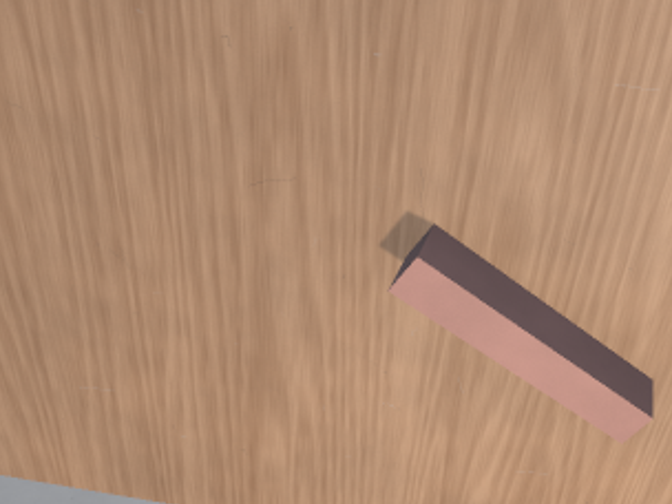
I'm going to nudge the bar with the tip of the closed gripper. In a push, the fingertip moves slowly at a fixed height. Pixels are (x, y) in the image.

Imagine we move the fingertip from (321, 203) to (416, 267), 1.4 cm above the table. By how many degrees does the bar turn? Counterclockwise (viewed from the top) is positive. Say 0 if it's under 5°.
0
